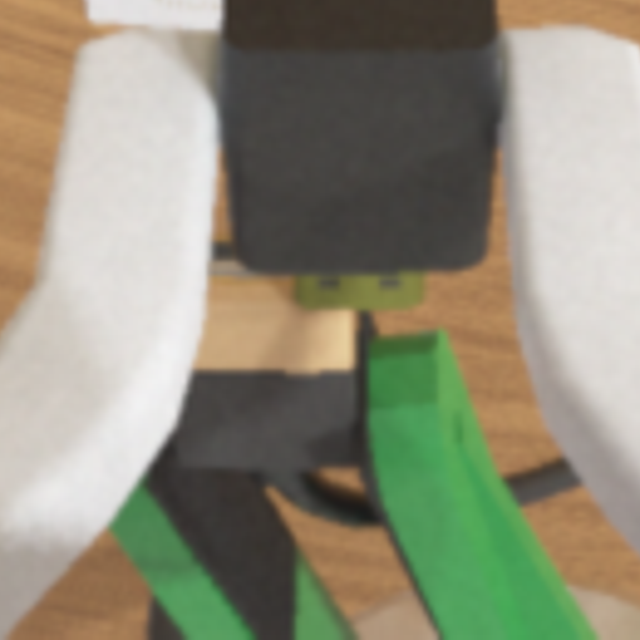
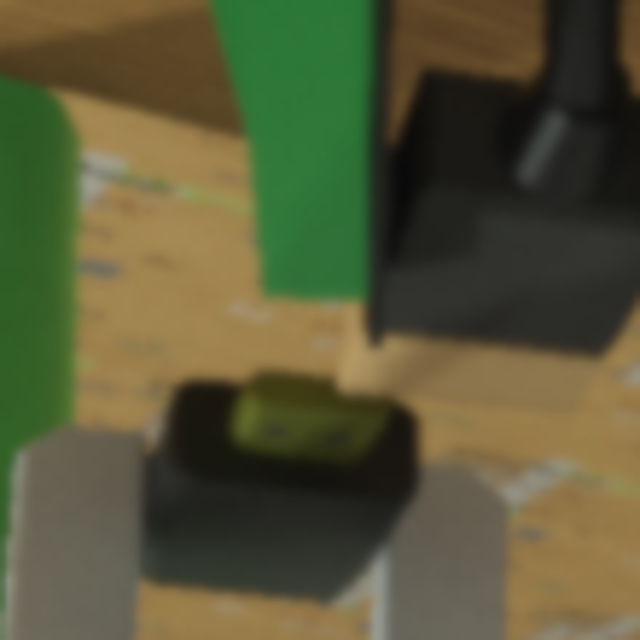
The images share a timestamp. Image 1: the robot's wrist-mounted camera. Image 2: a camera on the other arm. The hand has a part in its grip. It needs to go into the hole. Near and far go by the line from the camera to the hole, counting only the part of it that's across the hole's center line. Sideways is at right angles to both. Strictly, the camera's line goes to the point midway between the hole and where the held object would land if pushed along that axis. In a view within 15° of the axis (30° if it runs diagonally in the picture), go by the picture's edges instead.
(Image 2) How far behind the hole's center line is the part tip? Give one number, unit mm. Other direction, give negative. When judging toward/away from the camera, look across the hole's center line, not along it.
-6.0

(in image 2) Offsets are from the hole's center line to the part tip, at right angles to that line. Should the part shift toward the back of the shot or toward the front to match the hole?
Toward the back
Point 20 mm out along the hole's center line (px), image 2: (391, 470)
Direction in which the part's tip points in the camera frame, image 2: [0.22, -0.27, -0.94]

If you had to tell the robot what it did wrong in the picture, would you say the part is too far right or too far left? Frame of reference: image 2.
I'd say it's too far left.

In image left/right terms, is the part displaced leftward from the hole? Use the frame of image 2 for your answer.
Yes
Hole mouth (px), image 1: (243, 259)
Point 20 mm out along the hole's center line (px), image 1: (216, 59)
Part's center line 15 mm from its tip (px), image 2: (274, 486)
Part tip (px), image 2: (320, 393)
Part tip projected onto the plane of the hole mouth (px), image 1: (359, 303)

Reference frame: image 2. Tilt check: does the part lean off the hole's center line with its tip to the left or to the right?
Right

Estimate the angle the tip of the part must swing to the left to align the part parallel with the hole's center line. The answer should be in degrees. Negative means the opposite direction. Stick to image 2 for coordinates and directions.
2
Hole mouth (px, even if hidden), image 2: (456, 342)
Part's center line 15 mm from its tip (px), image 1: (359, 149)
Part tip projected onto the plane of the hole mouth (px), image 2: (322, 386)
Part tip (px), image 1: (359, 295)

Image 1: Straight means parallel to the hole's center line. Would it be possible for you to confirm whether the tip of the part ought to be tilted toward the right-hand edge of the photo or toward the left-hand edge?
It ought to be tilted toward the right-hand edge.

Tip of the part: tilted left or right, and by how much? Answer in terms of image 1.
Left by 2°
